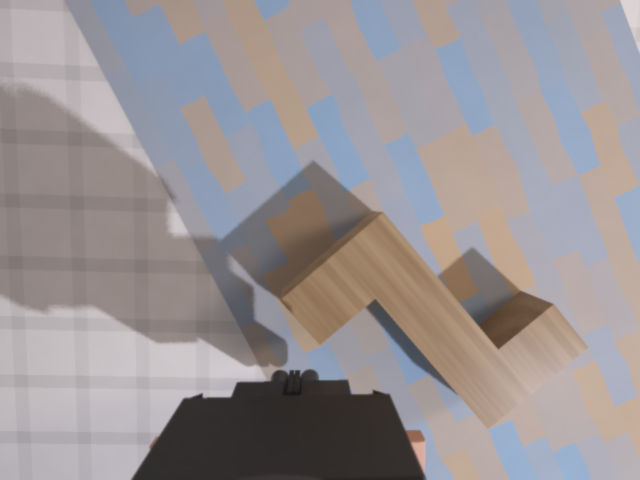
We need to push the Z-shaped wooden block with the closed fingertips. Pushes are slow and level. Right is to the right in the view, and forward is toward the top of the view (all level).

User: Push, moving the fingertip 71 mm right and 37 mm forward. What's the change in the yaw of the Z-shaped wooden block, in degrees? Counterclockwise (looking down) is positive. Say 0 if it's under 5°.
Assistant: 0
